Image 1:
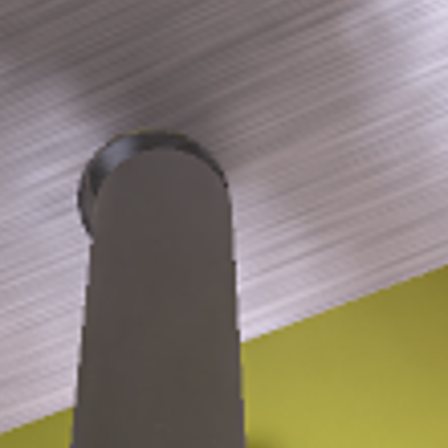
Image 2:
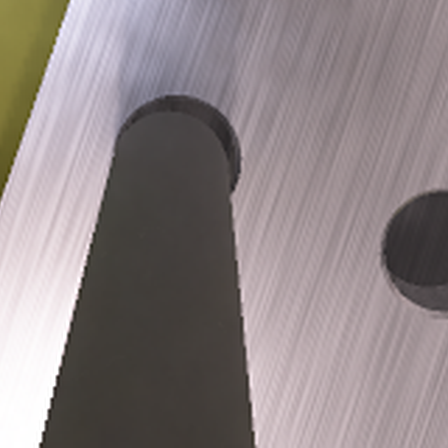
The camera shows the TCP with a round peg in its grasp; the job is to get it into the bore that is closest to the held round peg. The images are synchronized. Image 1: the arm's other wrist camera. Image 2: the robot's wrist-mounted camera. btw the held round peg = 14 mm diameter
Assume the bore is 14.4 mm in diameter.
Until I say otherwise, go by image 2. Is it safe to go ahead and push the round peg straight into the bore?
No. Tilt the round peg's tail end 3 degrees right, pivoting on its leading end. Move the round peg 0.9 mm right and 0.5 mm towards the camera. Then slide it straight in.

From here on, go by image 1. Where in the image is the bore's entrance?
[153, 201]

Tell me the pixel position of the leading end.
[163, 205]

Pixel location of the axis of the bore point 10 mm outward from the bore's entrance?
[149, 242]

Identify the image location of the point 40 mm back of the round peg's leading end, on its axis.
[158, 425]

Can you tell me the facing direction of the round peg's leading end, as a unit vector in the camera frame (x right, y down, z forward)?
[0.01, -0.62, 0.79]

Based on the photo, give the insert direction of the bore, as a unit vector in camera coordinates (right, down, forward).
[0.03, -0.58, 0.82]

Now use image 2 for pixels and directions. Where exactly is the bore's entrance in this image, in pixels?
[177, 159]

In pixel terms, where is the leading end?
[169, 166]

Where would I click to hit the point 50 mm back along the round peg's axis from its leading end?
[152, 391]

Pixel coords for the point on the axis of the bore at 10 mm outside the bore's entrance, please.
[180, 190]

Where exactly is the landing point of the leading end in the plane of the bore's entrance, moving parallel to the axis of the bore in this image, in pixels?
[169, 164]

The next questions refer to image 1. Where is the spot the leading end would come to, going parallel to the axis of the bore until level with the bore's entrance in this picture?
[163, 204]

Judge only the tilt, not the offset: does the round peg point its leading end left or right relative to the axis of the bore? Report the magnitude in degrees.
left, 1 degree
